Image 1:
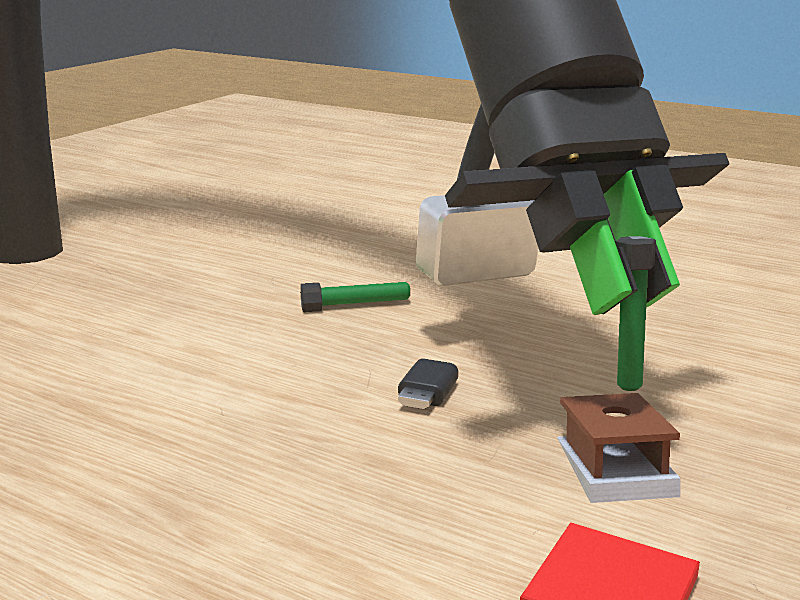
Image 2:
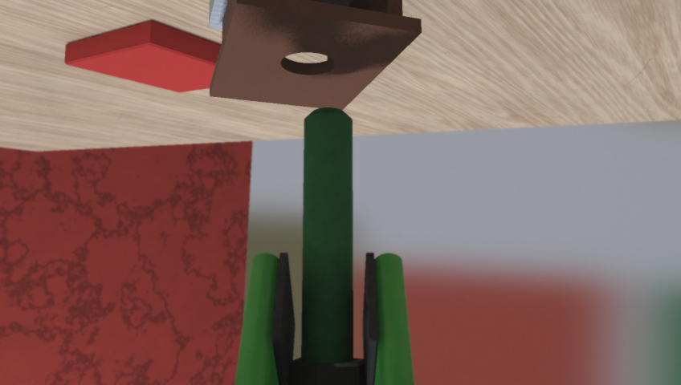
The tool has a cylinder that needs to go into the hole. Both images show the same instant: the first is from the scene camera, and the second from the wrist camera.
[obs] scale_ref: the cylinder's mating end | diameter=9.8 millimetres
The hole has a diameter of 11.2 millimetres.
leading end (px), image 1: (629, 388)
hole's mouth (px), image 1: (616, 411)
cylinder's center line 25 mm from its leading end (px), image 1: (632, 326)
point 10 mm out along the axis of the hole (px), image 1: (617, 387)
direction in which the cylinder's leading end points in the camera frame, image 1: [0.02, 0.97, 0.24]
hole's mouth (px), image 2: (308, 64)
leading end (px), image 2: (328, 112)
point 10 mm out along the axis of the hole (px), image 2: (307, 111)
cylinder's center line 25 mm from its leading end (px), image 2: (327, 235)
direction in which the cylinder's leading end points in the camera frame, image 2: [0.00, -0.98, 0.18]
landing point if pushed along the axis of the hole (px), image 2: (328, 68)
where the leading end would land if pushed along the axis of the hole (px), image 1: (628, 411)
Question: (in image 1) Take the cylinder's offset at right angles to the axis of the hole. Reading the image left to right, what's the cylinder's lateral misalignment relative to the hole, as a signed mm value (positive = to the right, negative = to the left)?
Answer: +4.5 mm
